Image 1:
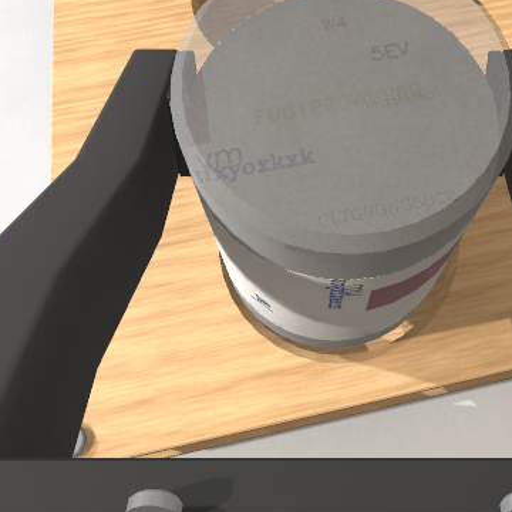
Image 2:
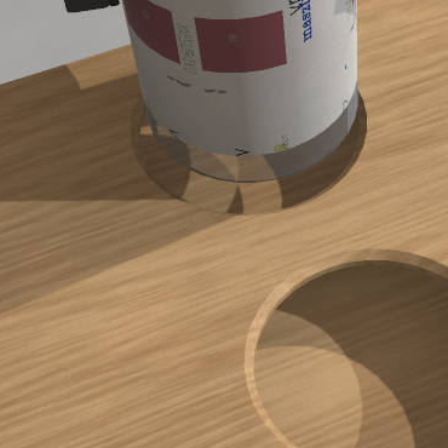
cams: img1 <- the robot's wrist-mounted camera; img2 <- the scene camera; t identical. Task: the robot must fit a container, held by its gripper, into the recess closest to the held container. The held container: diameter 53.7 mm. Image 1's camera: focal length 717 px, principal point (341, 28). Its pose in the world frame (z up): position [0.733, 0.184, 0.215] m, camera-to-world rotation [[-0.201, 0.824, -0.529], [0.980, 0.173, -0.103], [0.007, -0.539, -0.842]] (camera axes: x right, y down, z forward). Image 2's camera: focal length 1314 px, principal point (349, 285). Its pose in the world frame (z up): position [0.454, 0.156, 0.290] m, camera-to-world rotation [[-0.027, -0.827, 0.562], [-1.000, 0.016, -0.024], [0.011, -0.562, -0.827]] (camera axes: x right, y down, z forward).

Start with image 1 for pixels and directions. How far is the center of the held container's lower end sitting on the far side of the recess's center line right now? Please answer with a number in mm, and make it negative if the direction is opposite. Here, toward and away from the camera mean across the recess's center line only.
-1.4
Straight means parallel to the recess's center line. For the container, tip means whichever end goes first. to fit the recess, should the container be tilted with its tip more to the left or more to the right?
right
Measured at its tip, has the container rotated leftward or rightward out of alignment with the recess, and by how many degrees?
Leftward, 2°
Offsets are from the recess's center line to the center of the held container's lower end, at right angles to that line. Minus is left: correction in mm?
1.6 mm
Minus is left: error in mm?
-1.6 mm
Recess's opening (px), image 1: (339, 232)
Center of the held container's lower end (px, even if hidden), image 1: (332, 232)
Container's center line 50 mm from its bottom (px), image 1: (339, 152)
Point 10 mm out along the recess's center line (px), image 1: (339, 219)
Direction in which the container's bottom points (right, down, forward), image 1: [-0.04, 0.54, 0.84]
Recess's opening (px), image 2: (249, 121)
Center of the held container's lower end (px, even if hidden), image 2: (253, 105)
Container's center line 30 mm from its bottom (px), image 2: (243, 20)
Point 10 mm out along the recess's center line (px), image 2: (247, 95)
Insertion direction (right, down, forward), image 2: [-0.01, 0.56, 0.83]
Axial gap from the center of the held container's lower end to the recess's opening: 4.5 mm
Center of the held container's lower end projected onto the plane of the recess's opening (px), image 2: (254, 116)
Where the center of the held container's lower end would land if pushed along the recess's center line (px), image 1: (332, 237)
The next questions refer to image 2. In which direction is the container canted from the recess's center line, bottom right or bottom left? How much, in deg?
Right, 2°
